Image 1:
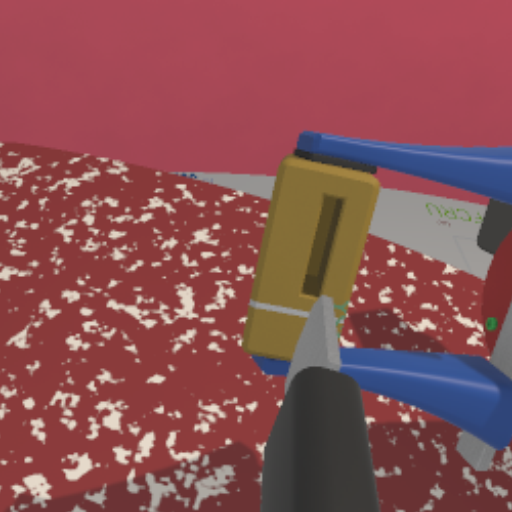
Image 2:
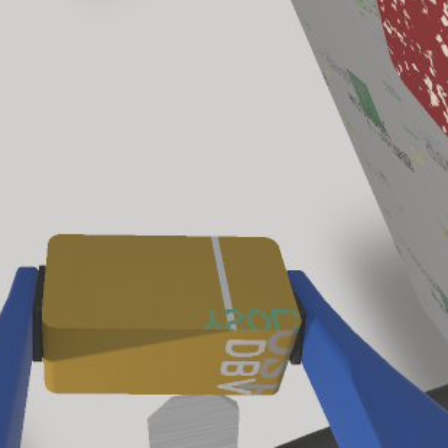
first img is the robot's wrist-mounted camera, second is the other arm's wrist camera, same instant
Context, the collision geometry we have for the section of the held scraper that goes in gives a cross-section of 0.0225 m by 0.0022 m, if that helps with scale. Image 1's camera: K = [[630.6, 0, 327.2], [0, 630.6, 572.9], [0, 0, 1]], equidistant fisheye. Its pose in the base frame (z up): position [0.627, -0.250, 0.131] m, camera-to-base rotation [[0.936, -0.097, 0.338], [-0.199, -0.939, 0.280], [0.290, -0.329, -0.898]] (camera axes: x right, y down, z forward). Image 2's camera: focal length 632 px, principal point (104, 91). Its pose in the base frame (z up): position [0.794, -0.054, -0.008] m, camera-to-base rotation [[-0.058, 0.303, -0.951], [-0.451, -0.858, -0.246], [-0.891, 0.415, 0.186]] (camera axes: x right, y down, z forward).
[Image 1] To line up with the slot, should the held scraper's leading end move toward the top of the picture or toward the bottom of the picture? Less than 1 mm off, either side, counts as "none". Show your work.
Leading end at (306, 326), slot at (321, 247)
Gap along the axis ≈ 15.7 mm
Pushed straight in, it lands at (306, 306)
Its miss has a component of 58.4 px toward the bottom of the picture
Scale that way ≈ 4.01 px/mm
Offset = 58.4 / 4.01 = 14.6 mm
Answer: up

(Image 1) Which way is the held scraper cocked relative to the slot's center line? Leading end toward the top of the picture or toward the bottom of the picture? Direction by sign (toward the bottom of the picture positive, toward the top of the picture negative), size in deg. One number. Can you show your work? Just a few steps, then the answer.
Leading end at (306, 326)
50 mm back along its center line: (312, 466)
If it were straight, that would be at (308, 434)
The difference has a component of 33.5 px toward the bottom of the picture
At about 5.76 px/mm, that's 33.5 / 5.76 = 5.8 mm
Its back end leans asin(5.8 / 50) = 7° that way, so its leading end points toward the top of the picture
Answer: -7

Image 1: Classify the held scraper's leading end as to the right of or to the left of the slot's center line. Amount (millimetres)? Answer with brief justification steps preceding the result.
Leading end at (306, 326), slot at (321, 247)
Gap along the axis ≈ 15.7 mm
Pushed straight in, it lands at (306, 306)
Its miss has a component of 15.9 px left
Scale that way ≈ 4.29 px/mm
Offset = 15.9 / 4.29 = 3.7 mm
Answer: 3.7 mm left

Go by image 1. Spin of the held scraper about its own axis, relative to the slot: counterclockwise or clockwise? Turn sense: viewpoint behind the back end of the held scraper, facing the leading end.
clockwise

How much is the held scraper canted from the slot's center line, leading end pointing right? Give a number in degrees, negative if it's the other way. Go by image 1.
-1
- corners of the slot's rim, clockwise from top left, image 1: (324, 195), (344, 200), (319, 298), (300, 294)
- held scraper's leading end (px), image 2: (193, 395)
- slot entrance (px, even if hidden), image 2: (133, 356)
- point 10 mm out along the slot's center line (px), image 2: (131, 381)
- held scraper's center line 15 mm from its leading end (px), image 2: (193, 430)
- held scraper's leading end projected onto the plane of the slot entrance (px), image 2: (200, 356)
